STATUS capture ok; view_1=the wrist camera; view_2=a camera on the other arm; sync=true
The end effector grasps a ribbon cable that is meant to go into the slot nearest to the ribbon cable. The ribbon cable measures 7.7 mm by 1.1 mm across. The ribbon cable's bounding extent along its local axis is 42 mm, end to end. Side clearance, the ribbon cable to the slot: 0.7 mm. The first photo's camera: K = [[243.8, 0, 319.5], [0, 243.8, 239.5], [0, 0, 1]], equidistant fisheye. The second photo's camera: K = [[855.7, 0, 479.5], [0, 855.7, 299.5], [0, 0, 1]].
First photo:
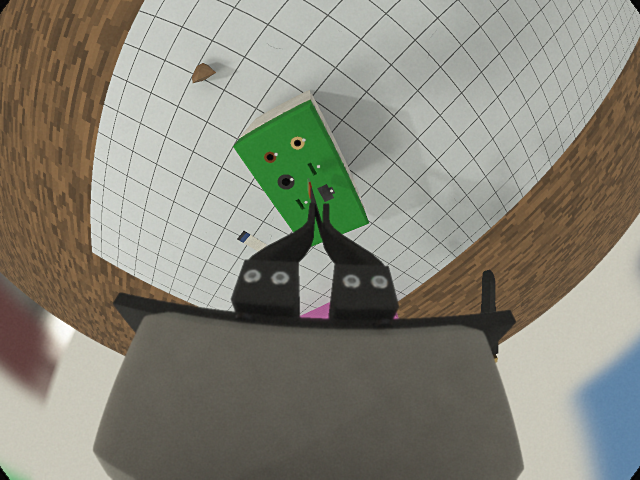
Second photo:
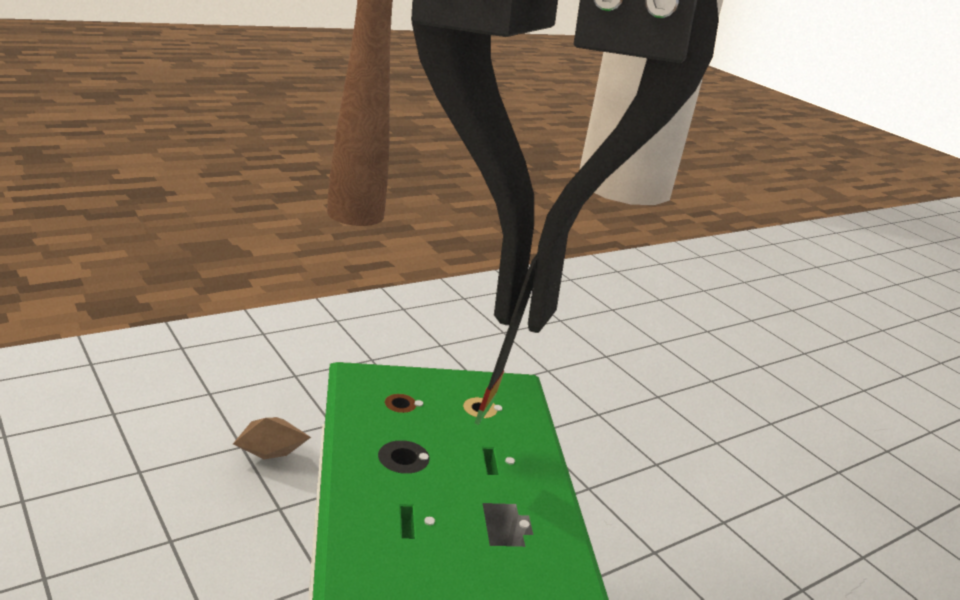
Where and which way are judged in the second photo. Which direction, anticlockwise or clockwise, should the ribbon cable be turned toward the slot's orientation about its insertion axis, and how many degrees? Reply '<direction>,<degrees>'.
anticlockwise,28

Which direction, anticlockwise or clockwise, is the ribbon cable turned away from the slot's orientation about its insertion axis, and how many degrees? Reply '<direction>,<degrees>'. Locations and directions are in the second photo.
clockwise,28

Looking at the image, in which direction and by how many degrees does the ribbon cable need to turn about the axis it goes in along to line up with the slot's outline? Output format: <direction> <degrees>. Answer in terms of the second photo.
counterclockwise 28

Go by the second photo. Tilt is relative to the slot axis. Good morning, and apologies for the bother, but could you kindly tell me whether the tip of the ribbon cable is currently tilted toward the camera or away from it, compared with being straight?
Away

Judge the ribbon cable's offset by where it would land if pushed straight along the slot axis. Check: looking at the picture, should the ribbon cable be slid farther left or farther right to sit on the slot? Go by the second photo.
Farther right

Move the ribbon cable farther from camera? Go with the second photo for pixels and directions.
Yes

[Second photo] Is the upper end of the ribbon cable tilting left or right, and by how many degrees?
Right, 6 degrees

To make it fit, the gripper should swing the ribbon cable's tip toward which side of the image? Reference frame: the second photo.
Right
